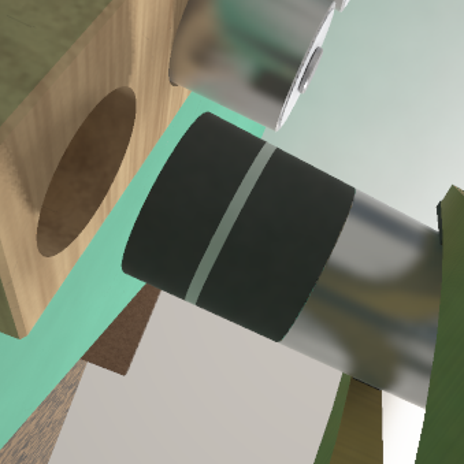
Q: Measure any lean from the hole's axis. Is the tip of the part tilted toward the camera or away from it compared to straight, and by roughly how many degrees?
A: Toward the camera, 2°
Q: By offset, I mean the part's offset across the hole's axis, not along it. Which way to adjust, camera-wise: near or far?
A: Far.
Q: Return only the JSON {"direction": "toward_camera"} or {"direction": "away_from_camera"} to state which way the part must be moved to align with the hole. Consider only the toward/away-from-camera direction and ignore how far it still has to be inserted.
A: {"direction": "away_from_camera"}
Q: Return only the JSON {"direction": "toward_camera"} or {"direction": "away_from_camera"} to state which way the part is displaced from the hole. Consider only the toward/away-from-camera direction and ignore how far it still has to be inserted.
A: {"direction": "toward_camera"}
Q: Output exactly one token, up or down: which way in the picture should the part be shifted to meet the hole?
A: down
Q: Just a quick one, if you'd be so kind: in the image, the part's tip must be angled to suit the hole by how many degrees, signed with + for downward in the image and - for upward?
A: +2°
